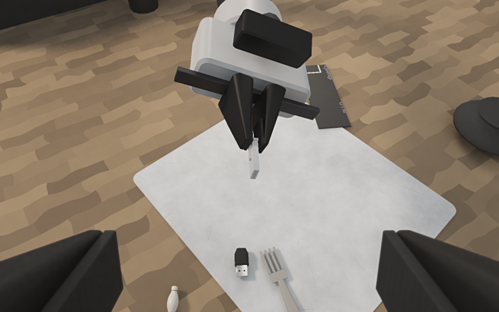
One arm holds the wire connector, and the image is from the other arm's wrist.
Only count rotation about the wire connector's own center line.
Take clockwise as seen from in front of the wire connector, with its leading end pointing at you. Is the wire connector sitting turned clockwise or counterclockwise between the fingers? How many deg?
11° counterclockwise
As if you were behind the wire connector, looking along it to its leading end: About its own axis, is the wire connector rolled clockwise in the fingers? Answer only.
yes
